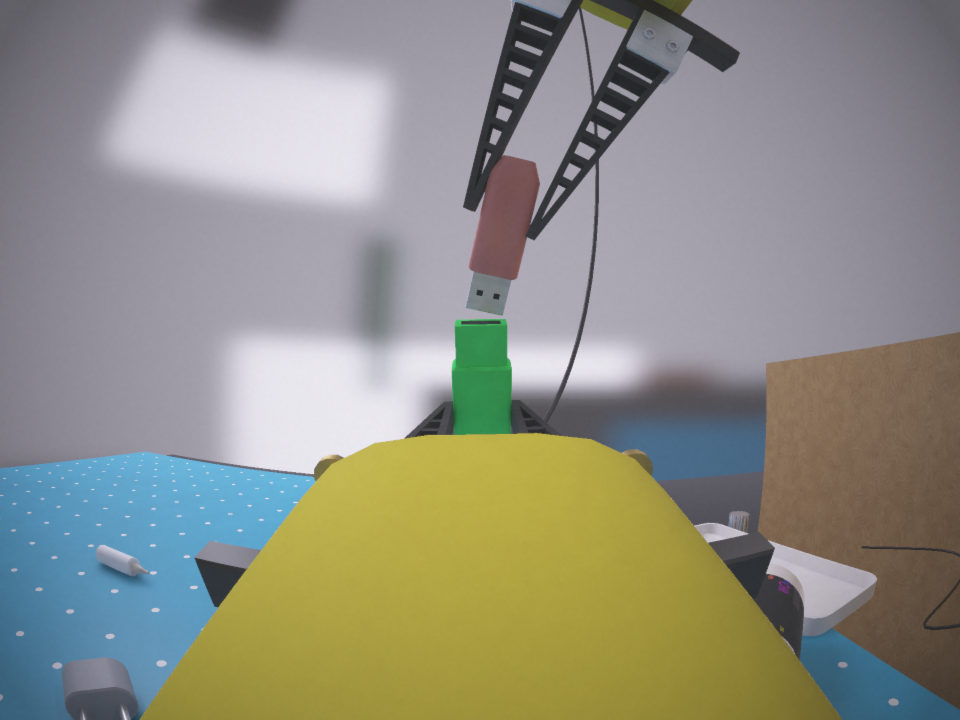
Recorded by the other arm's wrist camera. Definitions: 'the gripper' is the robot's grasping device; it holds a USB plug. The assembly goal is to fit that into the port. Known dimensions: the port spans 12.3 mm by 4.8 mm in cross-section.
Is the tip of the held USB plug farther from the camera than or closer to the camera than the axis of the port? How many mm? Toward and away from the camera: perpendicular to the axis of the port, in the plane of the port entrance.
Farther, 3.9 mm
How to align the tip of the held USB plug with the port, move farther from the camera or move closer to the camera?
Closer
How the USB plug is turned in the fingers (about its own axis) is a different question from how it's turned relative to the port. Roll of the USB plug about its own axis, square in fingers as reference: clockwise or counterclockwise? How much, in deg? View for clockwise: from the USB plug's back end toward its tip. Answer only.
Counterclockwise, 7°
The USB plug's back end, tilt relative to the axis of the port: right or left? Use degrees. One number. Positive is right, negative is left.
13
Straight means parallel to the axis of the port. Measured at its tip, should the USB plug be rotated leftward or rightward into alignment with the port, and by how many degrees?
Rightward, 13°
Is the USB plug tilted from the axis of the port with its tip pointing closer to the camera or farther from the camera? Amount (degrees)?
Farther, 2°
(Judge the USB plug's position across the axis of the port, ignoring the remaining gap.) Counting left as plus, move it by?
1.1 mm
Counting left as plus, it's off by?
-1.1 mm
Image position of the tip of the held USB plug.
(484, 310)
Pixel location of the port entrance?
(480, 322)
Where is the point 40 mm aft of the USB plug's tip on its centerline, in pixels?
(513, 186)
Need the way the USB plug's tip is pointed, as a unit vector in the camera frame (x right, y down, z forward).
[-0.22, 0.91, 0.35]
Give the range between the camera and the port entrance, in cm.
13.0 cm
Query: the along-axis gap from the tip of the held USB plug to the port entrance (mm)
3.0 mm
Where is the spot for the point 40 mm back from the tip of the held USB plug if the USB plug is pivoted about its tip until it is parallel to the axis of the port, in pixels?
(481, 183)
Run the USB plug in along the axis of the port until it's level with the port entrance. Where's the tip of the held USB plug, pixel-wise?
(484, 319)
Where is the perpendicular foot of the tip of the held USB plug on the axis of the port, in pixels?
(480, 313)
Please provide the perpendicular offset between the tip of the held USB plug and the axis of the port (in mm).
4.0 mm
